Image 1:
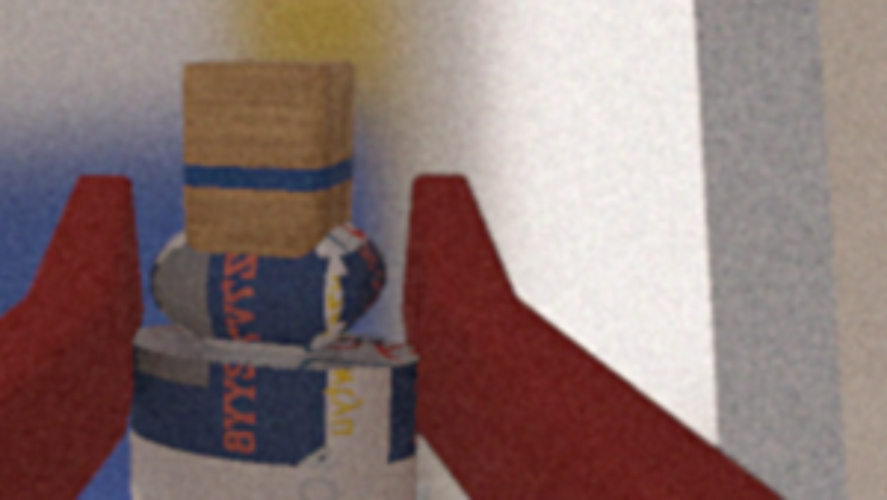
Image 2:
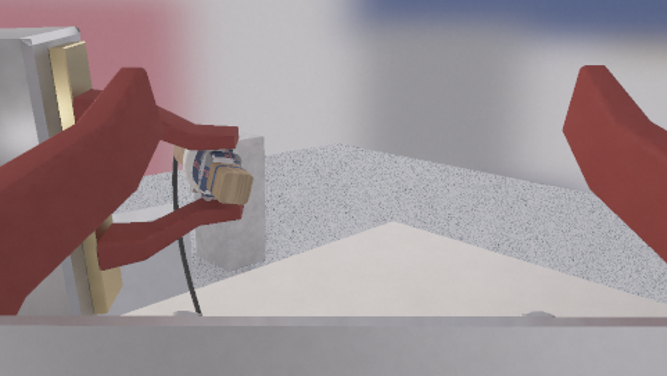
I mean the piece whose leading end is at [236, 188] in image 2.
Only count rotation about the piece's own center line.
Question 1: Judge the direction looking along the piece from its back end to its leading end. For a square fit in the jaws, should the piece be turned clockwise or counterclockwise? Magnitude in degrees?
18.1° clockwise
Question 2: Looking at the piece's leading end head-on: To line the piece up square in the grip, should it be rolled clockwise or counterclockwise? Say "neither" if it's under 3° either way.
counterclockwise
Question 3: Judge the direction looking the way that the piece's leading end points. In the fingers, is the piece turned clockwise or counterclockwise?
counterclockwise
